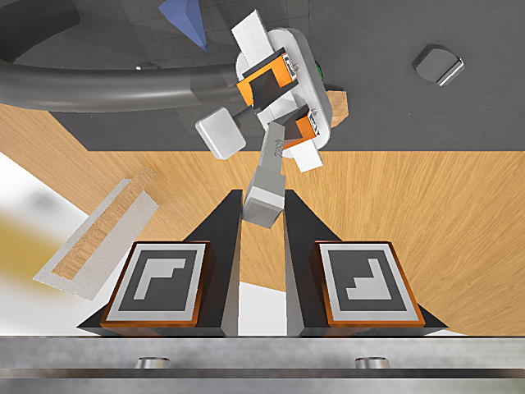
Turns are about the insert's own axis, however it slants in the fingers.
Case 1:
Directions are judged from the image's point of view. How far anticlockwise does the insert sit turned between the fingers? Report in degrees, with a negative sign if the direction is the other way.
-21
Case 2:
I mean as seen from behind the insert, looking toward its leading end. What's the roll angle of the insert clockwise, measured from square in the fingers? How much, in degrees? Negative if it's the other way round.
21
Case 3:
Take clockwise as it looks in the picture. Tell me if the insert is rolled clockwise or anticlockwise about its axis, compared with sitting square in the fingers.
Clockwise
